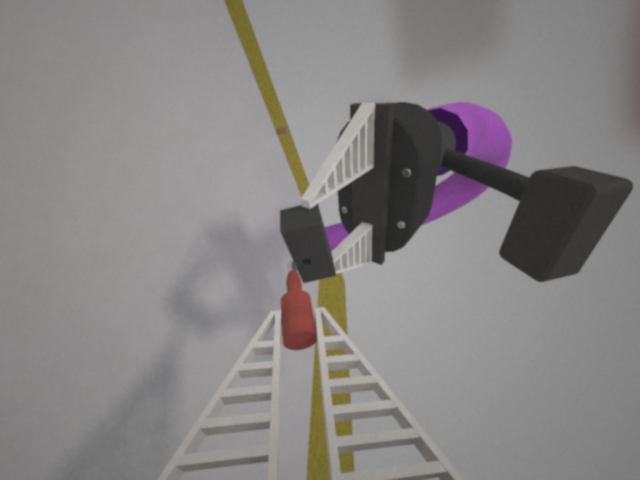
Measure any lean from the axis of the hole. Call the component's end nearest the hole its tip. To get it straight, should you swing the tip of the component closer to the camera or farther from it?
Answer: closer
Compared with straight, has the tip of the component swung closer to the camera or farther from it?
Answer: farther
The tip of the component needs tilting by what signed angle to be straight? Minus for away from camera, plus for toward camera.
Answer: +4°
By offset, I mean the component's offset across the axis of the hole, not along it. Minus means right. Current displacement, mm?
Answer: 7.1 mm
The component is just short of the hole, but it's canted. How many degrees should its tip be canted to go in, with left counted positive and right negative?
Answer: -3°
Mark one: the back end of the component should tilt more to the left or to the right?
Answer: left
